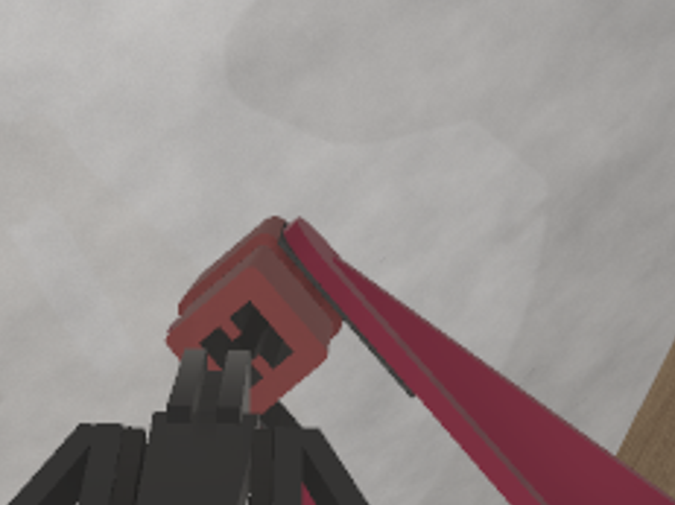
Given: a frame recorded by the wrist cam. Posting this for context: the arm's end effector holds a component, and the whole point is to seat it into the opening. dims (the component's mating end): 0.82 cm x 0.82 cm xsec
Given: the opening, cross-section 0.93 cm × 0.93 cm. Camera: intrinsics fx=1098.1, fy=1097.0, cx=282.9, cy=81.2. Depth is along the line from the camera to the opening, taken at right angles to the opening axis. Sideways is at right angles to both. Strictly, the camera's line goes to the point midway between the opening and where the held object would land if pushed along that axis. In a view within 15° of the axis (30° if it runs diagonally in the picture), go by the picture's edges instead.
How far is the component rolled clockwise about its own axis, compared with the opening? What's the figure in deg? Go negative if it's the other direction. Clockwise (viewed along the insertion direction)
42

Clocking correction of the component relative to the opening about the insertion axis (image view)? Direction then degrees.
CCW 42 deg

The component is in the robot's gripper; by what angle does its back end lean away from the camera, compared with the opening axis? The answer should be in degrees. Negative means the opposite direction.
2

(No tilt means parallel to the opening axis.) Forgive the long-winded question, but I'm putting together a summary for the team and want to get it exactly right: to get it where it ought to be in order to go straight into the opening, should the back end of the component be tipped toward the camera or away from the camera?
Toward

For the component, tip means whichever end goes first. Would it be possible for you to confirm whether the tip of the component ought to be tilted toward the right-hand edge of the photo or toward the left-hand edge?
It ought to be tilted toward the right-hand edge.

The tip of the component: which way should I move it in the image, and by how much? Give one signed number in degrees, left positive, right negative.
-5°

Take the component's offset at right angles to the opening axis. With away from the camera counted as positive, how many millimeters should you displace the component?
-2.1 mm

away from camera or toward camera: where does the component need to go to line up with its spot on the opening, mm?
toward camera, 2.1 mm
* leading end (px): x=217, y=380
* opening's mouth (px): x=246, y=347
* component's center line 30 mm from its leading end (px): x=193, y=489
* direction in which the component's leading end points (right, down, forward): [0.02, -0.09, 1.00]
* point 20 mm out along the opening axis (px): x=226, y=392
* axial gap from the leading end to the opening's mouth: 1.12 cm
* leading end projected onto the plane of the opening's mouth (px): x=228, y=355
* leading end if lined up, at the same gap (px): x=236, y=371
